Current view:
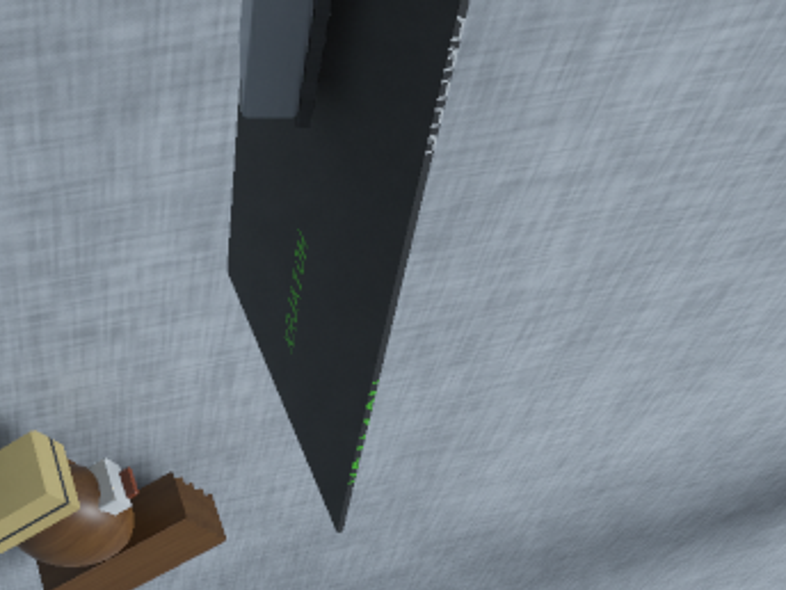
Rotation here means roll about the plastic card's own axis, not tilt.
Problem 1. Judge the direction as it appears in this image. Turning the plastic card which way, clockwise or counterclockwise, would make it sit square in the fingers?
Clockwise
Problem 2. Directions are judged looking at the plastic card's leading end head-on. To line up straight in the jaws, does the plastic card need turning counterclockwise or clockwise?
Counterclockwise
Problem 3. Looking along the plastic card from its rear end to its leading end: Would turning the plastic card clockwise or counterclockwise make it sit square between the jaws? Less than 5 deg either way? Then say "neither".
Clockwise
